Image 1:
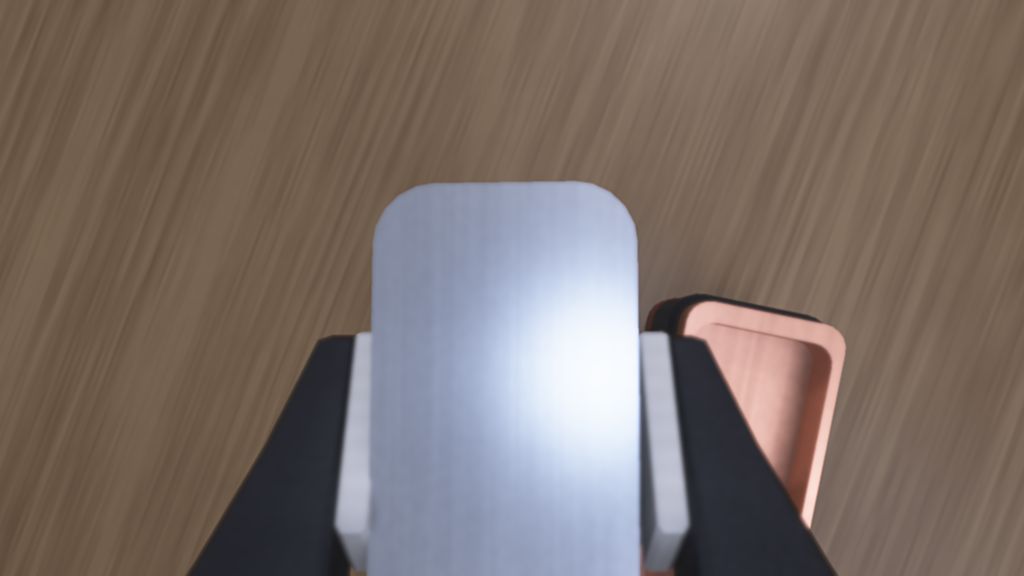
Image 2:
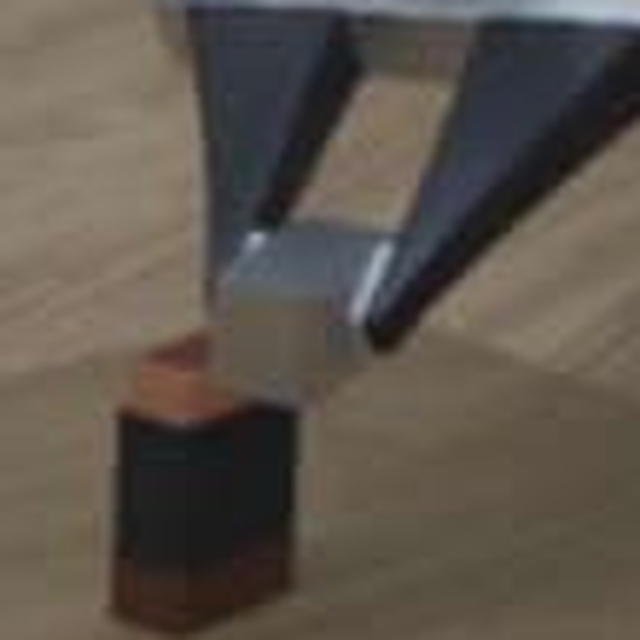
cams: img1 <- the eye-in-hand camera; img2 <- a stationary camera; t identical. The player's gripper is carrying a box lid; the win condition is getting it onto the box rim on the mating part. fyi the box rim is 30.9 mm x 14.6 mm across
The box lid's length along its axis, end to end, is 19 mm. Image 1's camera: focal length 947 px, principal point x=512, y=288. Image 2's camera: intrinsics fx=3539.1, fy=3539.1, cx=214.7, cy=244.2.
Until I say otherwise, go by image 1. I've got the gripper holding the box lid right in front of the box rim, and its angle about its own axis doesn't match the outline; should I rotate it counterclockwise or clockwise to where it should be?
Rotate it 12° clockwise.
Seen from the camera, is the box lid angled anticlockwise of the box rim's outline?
Yes
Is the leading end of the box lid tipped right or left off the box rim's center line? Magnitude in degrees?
1 degree right
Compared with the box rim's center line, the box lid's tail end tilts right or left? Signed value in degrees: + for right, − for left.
-1
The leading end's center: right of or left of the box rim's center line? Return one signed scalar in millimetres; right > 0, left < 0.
-19
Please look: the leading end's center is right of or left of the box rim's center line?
Left
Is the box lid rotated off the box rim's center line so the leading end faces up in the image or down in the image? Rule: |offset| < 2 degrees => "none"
Down
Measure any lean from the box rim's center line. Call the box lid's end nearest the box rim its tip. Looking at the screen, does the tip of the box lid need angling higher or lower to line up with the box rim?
Higher
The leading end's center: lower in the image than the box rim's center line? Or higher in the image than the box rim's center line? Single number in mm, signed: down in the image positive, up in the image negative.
-6
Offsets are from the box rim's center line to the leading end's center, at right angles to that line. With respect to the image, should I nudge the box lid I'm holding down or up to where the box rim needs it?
down
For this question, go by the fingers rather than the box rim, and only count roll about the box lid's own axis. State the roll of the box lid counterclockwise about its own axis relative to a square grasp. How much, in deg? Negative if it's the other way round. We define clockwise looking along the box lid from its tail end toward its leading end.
0
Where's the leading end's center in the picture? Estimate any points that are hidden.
x=523, y=416
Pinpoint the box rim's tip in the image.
x=736, y=477
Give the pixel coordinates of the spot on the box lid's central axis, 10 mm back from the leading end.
x=513, y=421
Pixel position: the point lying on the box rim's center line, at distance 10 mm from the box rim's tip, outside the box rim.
x=755, y=498
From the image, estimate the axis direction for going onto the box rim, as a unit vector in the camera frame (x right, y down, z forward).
[0.09, 0.03, 1.00]
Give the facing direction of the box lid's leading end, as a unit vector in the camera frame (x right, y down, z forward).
[0.09, 0.09, 0.99]
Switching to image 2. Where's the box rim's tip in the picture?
x=212, y=347
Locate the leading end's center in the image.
x=305, y=364
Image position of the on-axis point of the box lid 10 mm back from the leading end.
x=307, y=306
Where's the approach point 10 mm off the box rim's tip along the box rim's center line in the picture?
x=214, y=289
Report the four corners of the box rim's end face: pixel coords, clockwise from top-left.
x=119, y=358, x=235, y=317, x=303, y=336, x=188, y=378
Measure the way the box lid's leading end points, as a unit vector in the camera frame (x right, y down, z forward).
[-0.02, 0.94, 0.34]
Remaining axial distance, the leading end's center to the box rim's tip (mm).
2 mm
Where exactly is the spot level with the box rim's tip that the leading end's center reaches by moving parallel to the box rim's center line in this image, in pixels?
x=304, y=377
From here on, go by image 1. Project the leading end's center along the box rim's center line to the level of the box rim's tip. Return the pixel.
x=525, y=413
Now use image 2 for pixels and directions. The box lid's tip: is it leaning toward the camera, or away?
away
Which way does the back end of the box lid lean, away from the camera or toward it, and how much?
Toward the camera, 3 degrees.
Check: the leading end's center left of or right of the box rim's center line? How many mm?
15 mm right
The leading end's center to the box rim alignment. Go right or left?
Left
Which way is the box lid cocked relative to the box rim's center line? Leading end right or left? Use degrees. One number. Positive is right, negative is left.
+1
